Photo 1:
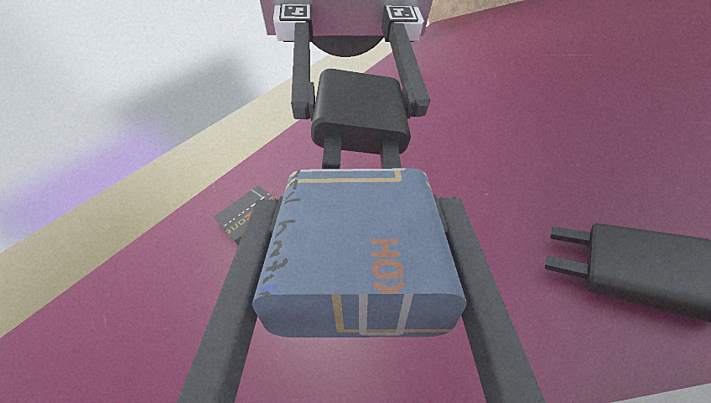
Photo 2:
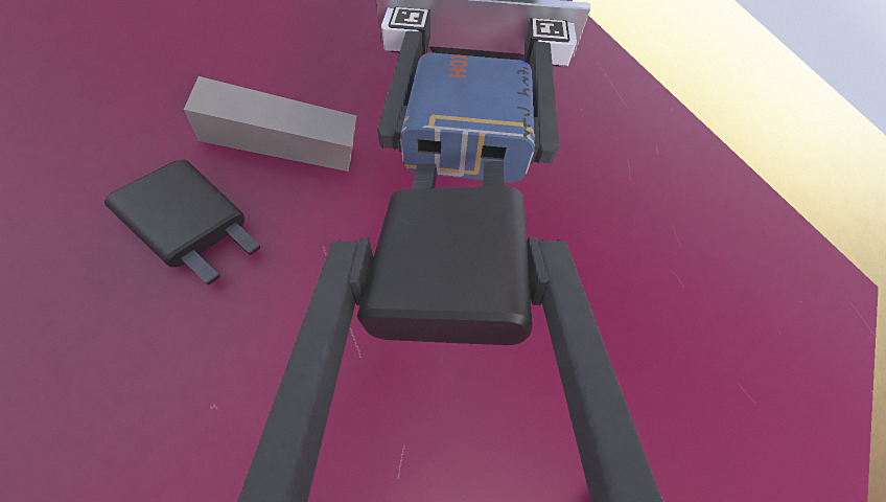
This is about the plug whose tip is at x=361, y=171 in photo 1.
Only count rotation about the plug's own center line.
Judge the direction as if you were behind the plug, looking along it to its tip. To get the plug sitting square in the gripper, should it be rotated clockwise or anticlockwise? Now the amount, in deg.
clockwise, 7°

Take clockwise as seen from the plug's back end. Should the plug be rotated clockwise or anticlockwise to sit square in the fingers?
clockwise

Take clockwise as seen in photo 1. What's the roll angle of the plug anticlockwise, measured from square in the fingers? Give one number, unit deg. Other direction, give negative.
-7

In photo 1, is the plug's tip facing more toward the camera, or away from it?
toward

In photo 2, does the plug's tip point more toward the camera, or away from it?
away
